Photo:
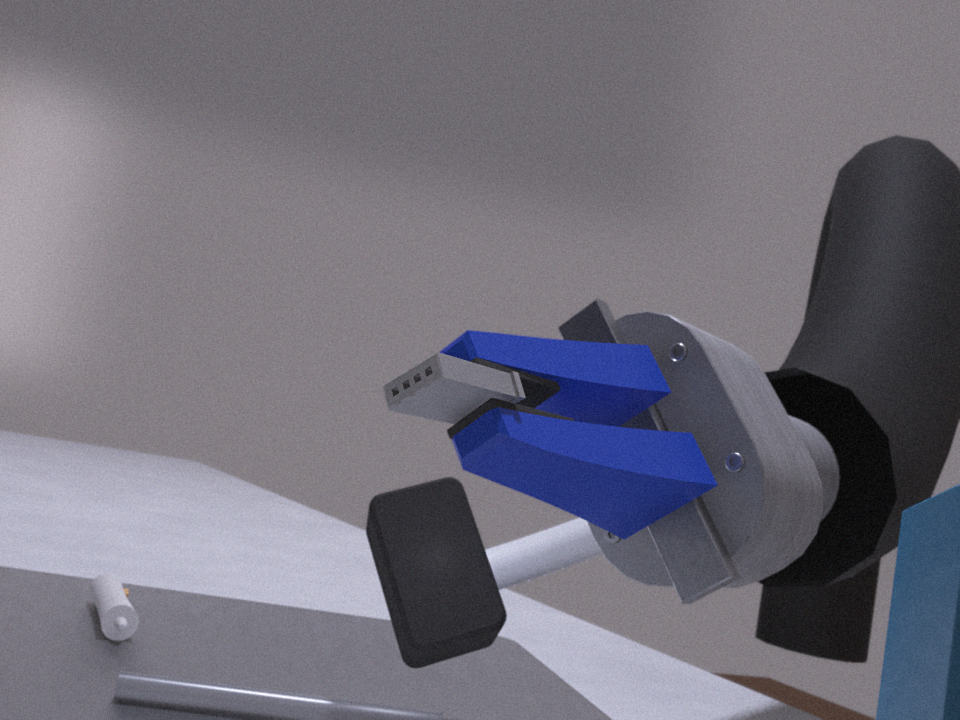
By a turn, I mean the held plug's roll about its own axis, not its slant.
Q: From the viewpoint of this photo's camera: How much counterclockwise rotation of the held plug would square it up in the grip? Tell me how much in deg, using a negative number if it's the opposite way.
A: 7
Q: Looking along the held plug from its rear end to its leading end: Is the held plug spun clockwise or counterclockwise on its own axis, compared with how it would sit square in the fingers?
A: Counterclockwise
